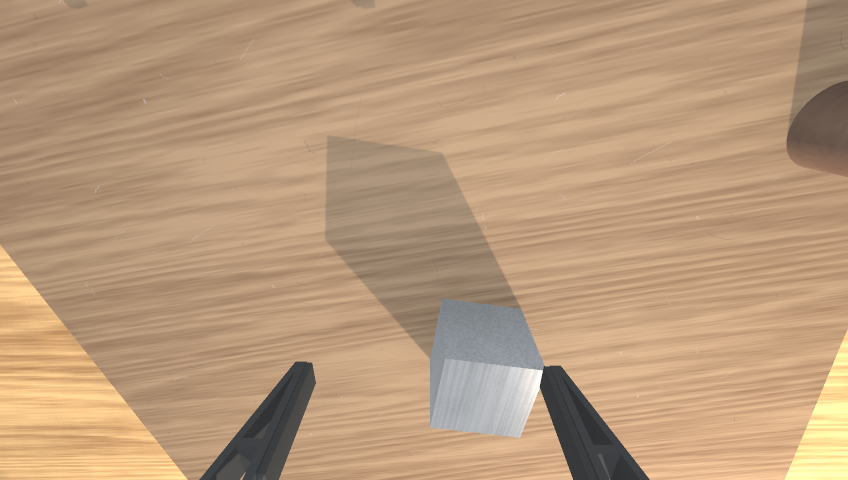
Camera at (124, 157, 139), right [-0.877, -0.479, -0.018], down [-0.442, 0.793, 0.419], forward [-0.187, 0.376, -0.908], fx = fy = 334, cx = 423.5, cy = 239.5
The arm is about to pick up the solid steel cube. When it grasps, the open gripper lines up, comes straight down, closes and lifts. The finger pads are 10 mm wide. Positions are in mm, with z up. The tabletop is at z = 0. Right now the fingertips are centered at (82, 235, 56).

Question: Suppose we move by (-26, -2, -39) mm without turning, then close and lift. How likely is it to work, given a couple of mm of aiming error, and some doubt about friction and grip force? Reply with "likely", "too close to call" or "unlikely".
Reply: too close to call

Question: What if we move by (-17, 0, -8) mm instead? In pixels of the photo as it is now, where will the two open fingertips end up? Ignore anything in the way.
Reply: (364, 371) and (571, 374)

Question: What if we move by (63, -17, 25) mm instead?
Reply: (34, 303) and (386, 308)

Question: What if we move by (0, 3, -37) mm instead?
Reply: (338, 311) and (511, 313)

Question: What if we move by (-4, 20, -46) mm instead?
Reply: (336, 328) and (493, 330)
